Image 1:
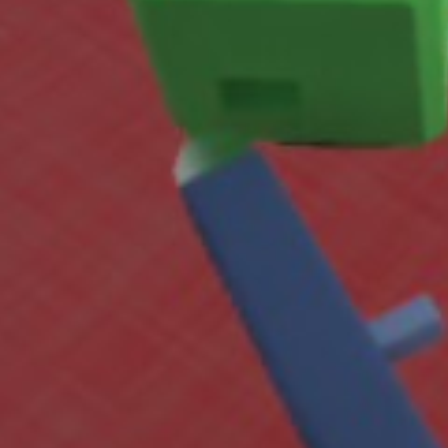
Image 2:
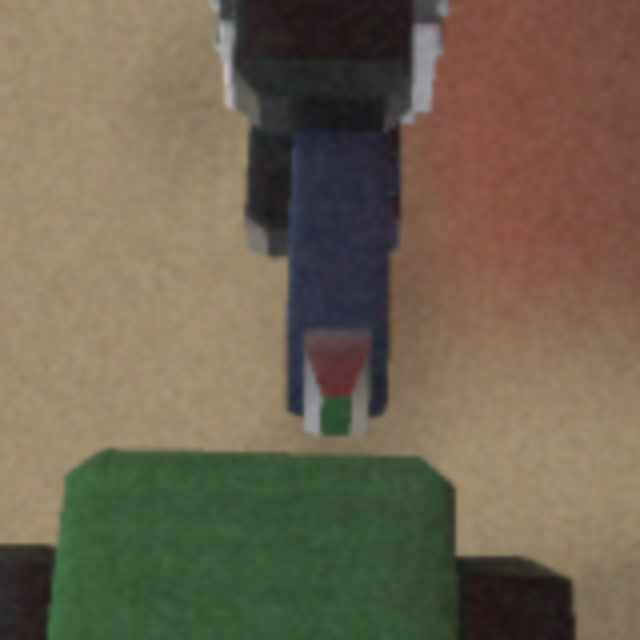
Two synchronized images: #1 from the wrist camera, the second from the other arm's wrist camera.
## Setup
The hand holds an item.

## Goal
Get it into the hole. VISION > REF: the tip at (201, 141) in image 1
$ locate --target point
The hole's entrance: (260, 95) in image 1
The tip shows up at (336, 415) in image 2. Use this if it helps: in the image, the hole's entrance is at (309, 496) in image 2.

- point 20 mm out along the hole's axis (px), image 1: (231, 300)
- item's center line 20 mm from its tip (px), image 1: (300, 322)
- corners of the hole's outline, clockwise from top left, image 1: (213, 78), (298, 80), (305, 111), (222, 109)
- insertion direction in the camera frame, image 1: [0.03, -0.86, 0.51]
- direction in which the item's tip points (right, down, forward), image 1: [-0.49, -0.75, 0.44]
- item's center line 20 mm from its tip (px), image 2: (338, 268)
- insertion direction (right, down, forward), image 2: [-0.03, 0.87, -0.50]
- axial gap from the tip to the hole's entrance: 3.9 mm
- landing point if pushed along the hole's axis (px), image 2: (334, 470)
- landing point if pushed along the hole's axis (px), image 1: (207, 104)
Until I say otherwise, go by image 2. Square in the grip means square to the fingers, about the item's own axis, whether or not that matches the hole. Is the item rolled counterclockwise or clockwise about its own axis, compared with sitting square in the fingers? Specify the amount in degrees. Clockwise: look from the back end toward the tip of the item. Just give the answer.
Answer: 0.0°
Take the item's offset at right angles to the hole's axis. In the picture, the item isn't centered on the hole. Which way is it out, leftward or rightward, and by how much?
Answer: Rightward, 1.7 mm
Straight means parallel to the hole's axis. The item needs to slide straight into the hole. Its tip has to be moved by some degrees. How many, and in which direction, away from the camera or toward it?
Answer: 31.4 degrees, away from the camera.
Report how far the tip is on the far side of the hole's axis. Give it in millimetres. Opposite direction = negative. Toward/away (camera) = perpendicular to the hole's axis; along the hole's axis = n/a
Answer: -5.0
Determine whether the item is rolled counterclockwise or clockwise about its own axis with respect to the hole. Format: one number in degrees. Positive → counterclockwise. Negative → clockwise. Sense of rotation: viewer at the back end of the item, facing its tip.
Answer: 0.0
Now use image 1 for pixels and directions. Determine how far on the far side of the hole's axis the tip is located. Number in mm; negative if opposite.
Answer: +2.8
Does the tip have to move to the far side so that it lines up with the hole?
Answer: no
